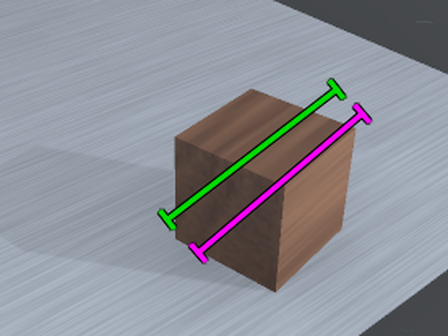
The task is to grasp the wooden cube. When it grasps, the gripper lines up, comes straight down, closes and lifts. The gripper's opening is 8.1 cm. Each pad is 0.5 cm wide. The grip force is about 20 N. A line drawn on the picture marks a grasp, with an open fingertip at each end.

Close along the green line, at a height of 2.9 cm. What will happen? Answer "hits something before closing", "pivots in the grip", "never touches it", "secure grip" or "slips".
secure grip
